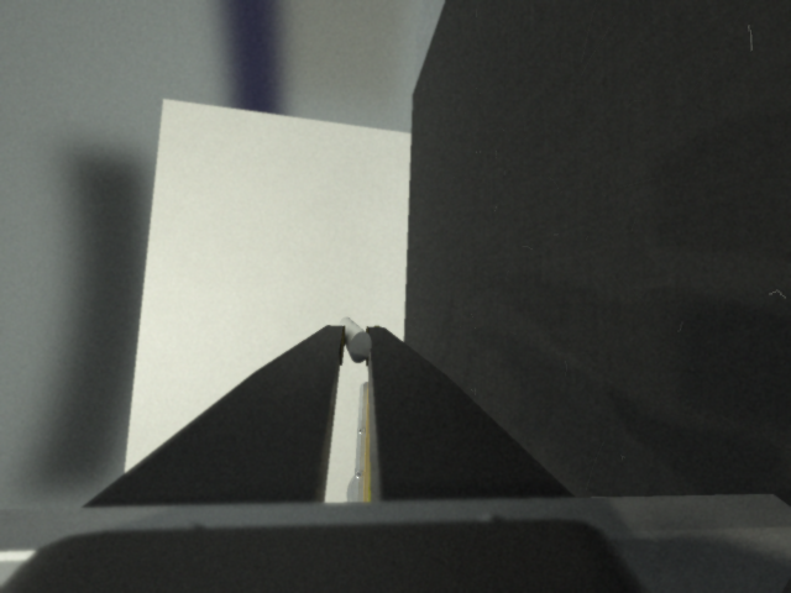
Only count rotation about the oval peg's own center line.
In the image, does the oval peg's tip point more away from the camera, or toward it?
Away
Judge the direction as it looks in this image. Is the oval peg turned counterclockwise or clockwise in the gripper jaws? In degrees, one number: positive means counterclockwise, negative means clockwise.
-10
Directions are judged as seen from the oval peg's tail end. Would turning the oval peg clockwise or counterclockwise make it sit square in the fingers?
Counterclockwise
